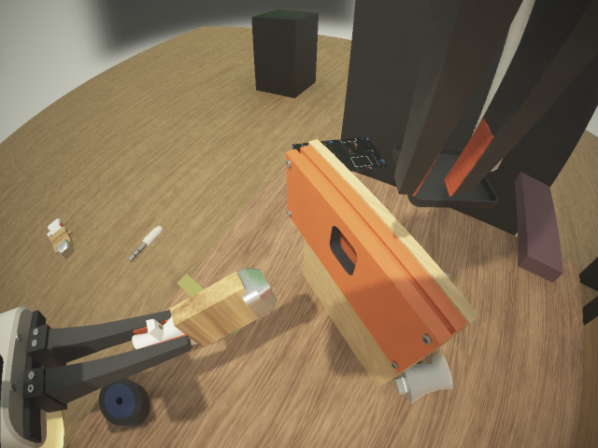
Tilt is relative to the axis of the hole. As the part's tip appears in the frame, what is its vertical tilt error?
Tip tilted up

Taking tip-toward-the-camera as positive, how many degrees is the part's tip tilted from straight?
9.8 degrees

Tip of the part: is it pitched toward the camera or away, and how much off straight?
Toward, 9.8°

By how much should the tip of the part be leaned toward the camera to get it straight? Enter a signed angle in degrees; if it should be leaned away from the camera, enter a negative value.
-9.8°
